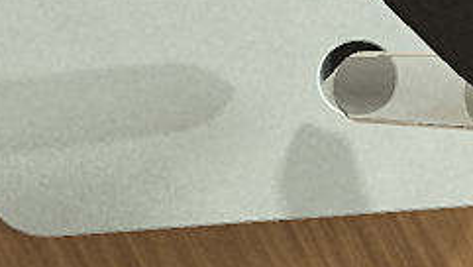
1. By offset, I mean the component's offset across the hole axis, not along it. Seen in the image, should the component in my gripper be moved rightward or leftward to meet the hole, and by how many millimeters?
Rightward, 3.7 mm
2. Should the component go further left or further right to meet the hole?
right
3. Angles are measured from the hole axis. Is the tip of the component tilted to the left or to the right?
The tip is tilted to the left.
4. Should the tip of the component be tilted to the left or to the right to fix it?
The tip should be tilted to the right.
